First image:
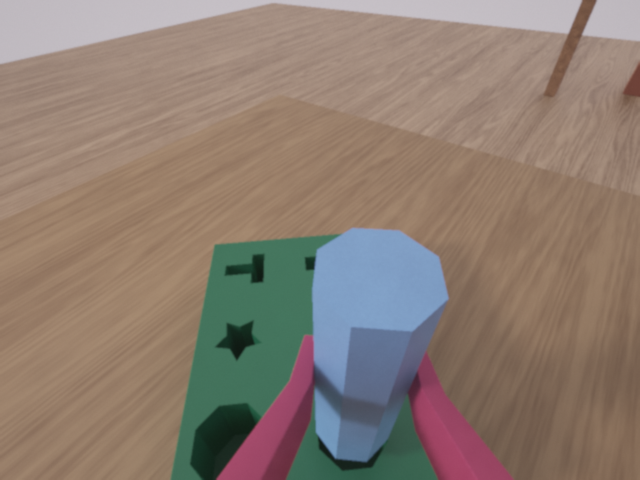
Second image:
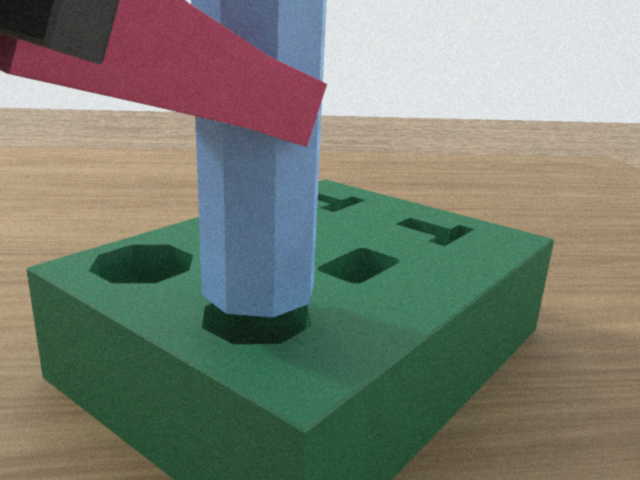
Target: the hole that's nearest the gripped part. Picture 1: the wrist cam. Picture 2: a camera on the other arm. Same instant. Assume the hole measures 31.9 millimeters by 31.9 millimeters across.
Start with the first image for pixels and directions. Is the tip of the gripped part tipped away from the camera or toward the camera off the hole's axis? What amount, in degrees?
Away, 1°

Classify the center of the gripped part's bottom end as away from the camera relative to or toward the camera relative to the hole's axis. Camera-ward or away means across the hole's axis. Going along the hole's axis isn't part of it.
Away
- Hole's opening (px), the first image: (351, 429)
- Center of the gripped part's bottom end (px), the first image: (351, 419)
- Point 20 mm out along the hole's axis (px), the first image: (353, 412)
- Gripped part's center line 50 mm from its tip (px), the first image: (360, 370)
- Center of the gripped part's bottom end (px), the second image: (259, 288)
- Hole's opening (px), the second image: (256, 316)
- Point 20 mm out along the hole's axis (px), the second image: (257, 255)
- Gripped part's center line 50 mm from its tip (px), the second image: (260, 121)
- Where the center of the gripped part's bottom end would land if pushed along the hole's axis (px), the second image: (259, 314)
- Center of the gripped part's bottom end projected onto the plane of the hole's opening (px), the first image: (350, 426)

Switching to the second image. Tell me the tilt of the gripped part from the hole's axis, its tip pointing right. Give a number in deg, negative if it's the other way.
0

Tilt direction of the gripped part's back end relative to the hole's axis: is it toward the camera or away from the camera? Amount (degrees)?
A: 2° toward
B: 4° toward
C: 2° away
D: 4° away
A
